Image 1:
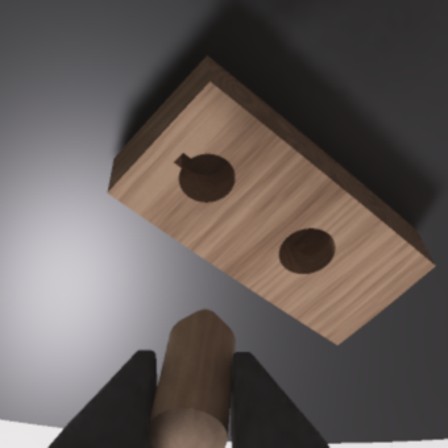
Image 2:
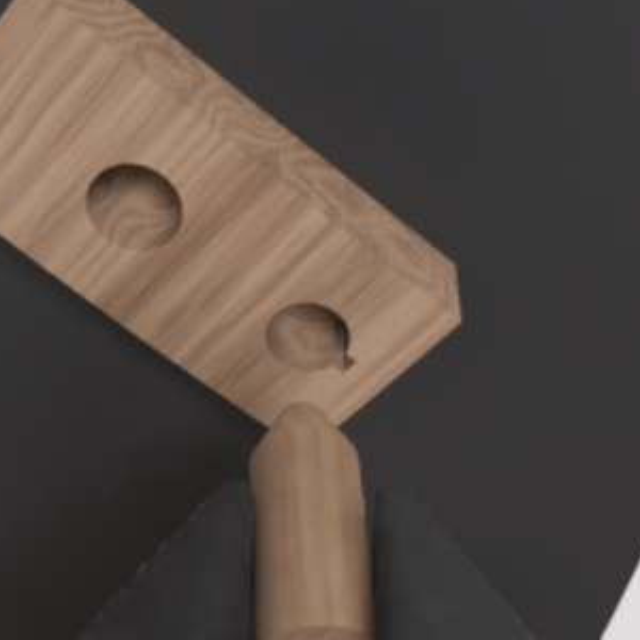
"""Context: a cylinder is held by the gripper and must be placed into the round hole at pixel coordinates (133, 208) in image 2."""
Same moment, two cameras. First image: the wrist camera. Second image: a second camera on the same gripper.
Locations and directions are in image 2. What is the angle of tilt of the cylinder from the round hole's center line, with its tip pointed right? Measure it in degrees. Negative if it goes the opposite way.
-9

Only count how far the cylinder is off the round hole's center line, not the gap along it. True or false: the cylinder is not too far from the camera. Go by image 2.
False

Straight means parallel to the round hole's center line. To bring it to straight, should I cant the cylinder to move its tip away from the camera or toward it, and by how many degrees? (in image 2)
Tip away from the camera, 6°

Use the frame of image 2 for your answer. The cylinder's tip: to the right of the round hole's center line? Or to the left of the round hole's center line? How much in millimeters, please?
30.5 mm right
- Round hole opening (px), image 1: (307, 251)
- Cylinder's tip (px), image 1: (205, 319)
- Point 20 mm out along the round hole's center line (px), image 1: (320, 300)
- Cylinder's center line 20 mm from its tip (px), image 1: (196, 379)
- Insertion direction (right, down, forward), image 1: [-0.02, -0.44, 0.90]
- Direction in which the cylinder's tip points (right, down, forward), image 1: [0.10, -0.31, 0.95]
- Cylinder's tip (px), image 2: (300, 415)
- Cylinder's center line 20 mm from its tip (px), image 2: (309, 540)
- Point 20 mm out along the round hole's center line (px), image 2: (103, 275)
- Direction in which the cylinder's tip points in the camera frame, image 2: [-0.06, -0.54, 0.84]
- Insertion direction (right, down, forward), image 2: [0.06, -0.41, 0.91]
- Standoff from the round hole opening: 36.1 mm
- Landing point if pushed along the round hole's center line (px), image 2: (317, 268)
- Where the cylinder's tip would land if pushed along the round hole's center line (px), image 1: (200, 224)

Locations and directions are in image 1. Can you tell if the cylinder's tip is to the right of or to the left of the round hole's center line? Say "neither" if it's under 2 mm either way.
Left

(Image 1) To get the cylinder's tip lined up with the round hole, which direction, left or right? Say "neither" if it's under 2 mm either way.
Right
